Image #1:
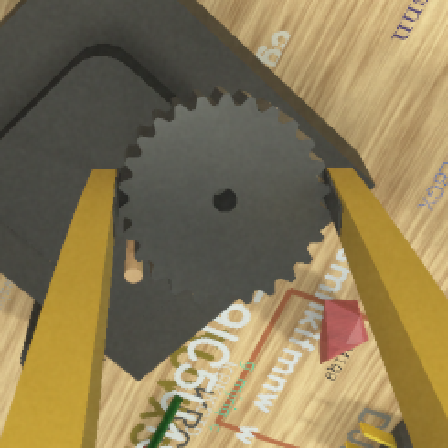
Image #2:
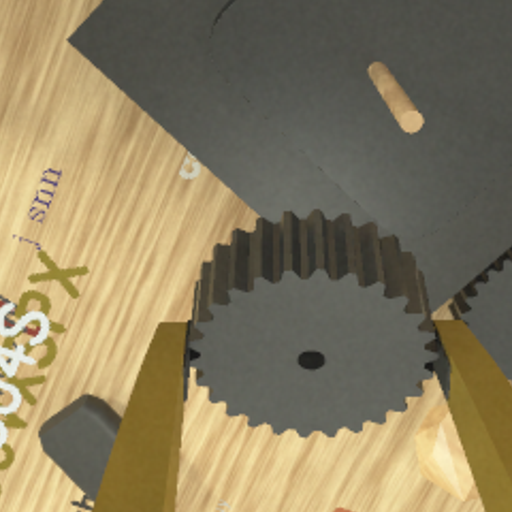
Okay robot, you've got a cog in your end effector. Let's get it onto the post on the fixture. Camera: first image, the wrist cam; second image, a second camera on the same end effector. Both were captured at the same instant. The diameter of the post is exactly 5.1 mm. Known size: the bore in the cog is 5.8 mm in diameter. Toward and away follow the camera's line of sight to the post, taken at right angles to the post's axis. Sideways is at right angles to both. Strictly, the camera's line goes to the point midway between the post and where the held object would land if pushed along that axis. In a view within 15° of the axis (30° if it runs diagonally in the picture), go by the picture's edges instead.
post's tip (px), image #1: (133, 275)
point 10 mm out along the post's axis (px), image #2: (420, 135)
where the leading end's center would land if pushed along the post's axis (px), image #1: (213, 162)
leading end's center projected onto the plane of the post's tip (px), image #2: (305, 274)
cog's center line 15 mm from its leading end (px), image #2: (311, 350)

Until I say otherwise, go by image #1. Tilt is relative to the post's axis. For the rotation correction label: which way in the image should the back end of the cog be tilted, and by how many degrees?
Left, 2.7°

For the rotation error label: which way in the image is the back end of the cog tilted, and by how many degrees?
Right, 2.7°

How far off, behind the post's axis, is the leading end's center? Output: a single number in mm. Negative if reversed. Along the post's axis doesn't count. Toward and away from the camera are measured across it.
-36

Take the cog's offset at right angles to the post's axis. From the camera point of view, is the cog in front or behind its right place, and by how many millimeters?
In front, 36 mm
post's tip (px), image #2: (411, 121)

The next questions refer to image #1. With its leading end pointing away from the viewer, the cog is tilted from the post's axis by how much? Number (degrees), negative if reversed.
17.5

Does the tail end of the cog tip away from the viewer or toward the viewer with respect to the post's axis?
toward
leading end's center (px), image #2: (309, 298)
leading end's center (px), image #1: (216, 183)
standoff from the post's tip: 11 mm

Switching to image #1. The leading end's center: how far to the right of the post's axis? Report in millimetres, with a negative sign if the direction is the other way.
23

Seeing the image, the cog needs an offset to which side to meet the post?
The left
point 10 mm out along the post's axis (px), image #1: (132, 298)

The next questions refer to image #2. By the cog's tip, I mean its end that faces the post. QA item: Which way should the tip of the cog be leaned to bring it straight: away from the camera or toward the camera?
The tip should be leaned 15.8° away from the camera.

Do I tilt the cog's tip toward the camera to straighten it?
No.
